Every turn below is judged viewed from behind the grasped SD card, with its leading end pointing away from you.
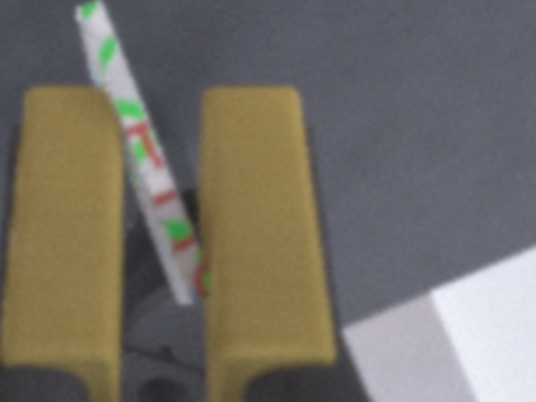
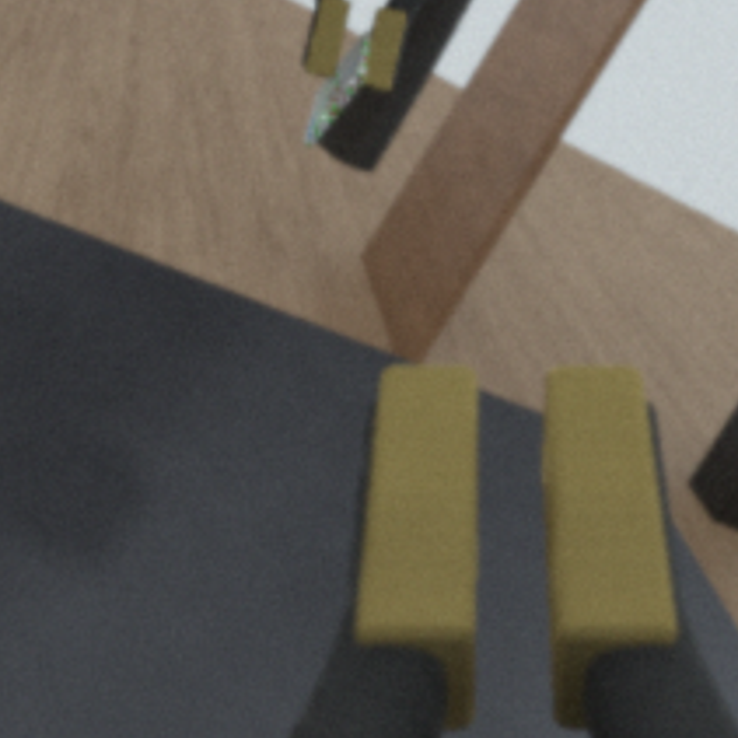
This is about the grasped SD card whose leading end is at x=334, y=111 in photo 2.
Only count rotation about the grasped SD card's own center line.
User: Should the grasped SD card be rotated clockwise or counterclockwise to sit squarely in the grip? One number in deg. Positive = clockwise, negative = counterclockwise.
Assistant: 23
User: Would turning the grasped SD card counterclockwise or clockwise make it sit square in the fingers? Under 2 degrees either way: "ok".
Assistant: clockwise
